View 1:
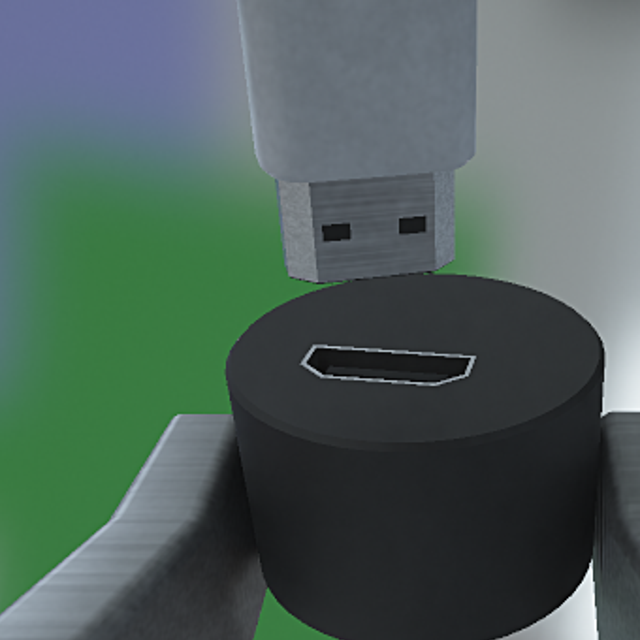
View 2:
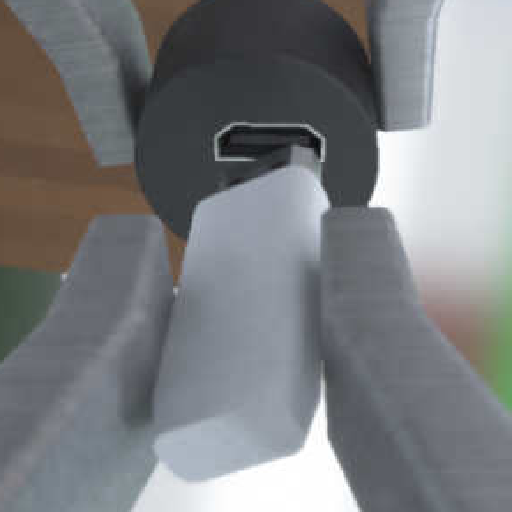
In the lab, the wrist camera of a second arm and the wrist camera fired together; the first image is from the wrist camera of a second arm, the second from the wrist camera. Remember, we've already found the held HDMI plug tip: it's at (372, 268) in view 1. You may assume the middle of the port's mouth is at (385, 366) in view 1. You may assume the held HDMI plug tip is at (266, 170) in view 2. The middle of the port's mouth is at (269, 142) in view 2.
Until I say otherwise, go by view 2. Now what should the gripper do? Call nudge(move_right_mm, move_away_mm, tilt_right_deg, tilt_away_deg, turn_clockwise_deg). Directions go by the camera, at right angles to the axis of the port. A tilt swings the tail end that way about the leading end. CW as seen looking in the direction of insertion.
nudge(0.1, 1.7, 2, 1, 26)
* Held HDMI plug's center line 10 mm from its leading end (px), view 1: (365, 145)
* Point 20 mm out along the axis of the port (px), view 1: (367, 137)
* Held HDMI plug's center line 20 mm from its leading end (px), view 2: (254, 259)
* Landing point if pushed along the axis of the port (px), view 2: (269, 131)
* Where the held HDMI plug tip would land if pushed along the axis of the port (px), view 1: (381, 375)
